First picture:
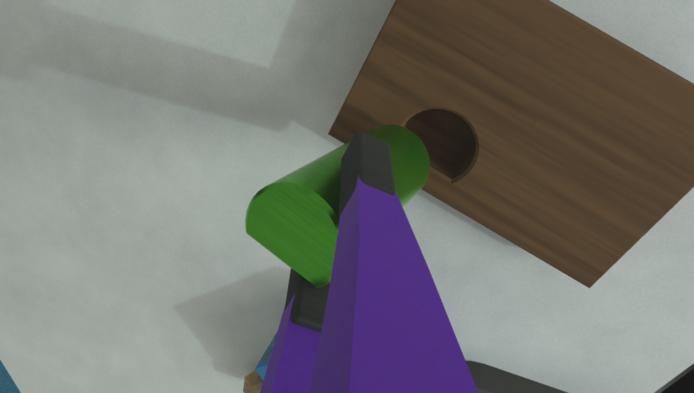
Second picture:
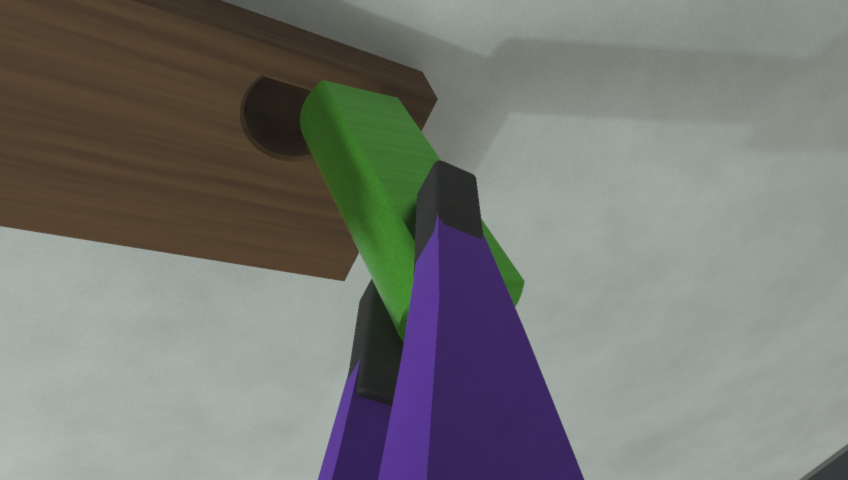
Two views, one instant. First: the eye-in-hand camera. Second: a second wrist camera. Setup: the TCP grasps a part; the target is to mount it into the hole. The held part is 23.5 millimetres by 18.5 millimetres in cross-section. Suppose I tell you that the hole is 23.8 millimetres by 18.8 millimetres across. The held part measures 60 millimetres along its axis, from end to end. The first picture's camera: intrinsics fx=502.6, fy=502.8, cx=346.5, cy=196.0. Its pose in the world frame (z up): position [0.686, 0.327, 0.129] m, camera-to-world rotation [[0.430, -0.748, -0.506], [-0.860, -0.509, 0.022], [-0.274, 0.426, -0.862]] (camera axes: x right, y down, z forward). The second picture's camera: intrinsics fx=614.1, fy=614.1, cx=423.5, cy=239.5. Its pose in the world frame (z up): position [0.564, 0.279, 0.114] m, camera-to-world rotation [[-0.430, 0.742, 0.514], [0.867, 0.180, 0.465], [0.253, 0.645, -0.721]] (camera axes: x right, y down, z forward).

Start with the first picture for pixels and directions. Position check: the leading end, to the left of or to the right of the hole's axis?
Left
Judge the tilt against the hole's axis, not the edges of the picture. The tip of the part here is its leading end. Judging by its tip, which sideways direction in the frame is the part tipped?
Right
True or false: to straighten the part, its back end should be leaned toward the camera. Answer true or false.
false
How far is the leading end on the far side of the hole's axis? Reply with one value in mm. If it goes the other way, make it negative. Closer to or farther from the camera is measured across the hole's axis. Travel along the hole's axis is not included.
6.9
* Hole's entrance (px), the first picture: [435, 147]
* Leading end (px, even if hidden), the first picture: [393, 162]
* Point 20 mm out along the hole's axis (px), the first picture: [427, 172]
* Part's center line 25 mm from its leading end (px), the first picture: [360, 186]
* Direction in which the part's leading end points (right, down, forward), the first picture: [0.42, -0.31, 0.85]
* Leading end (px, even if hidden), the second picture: [349, 112]
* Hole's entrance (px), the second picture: [296, 116]
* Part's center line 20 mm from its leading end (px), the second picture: [380, 165]
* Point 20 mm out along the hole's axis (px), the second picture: [305, 162]
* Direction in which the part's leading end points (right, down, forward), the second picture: [-0.40, -0.68, 0.62]
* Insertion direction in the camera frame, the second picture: [-0.25, -0.65, 0.72]
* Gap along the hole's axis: 7.4 mm
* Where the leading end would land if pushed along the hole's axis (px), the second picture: [344, 97]
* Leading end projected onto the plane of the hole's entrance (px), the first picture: [397, 153]
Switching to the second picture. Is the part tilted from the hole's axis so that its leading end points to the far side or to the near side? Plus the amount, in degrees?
7° to the near side
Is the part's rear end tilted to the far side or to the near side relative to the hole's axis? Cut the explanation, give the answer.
Far side
